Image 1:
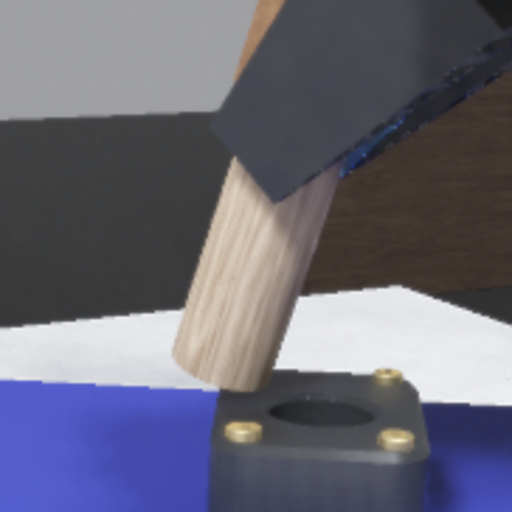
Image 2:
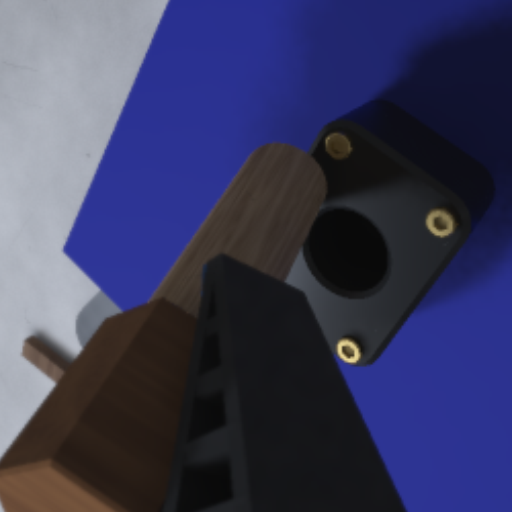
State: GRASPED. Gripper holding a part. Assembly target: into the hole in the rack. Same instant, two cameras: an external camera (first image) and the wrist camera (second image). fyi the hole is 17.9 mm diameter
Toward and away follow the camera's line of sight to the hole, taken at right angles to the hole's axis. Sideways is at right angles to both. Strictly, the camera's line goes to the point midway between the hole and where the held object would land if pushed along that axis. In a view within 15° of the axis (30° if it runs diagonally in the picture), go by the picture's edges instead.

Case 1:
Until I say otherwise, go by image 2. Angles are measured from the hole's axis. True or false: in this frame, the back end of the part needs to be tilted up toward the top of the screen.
True
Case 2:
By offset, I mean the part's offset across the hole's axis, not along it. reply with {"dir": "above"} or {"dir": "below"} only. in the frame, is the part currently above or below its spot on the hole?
{"dir": "above"}
